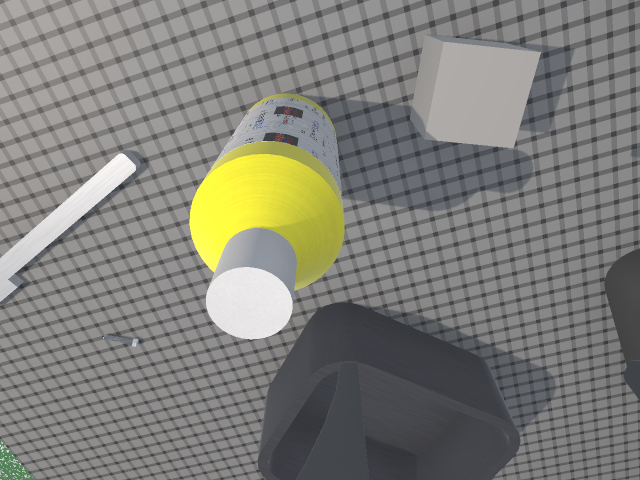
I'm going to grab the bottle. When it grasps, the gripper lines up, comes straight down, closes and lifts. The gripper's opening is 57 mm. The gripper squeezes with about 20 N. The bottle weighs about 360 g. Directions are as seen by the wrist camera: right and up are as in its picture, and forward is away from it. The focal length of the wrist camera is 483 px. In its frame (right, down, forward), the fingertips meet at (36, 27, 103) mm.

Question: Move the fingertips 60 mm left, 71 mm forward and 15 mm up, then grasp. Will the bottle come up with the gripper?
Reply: Yes.
